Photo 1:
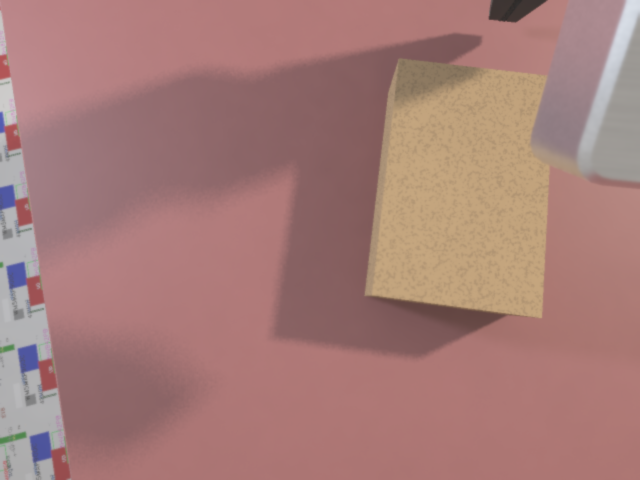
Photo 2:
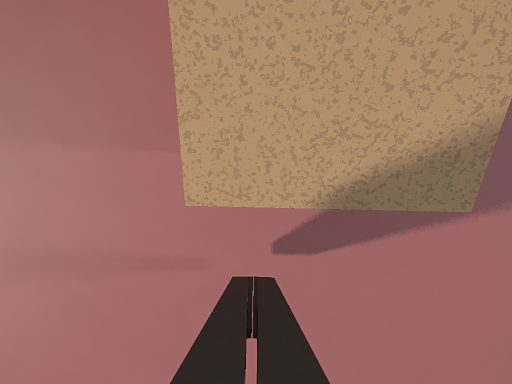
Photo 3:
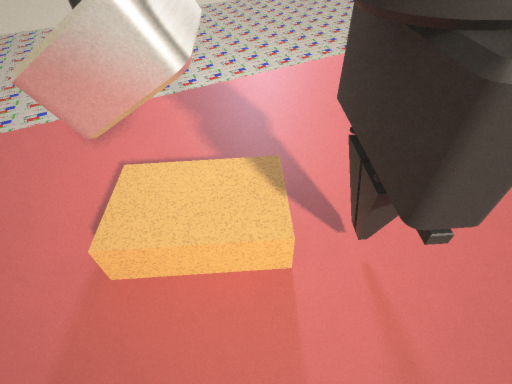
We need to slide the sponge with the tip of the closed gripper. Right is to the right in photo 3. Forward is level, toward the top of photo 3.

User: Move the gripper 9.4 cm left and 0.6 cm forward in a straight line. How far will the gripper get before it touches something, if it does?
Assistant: About 3.7 cm
